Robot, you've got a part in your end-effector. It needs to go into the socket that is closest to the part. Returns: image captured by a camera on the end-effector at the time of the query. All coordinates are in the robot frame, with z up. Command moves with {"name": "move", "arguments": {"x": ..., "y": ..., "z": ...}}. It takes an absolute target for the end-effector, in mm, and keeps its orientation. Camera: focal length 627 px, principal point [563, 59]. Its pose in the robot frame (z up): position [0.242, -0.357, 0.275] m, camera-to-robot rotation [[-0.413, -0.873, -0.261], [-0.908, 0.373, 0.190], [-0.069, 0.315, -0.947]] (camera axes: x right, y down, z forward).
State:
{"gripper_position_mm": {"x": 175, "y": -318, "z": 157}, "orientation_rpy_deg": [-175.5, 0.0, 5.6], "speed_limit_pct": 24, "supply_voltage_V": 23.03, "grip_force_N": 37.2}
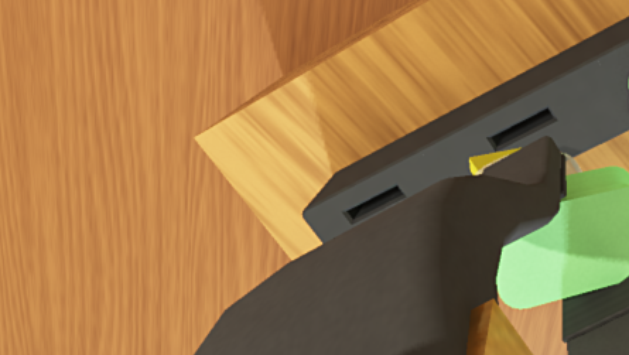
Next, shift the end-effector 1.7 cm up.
{"name": "move", "arguments": {"x": 175, "y": -318, "z": 174}}
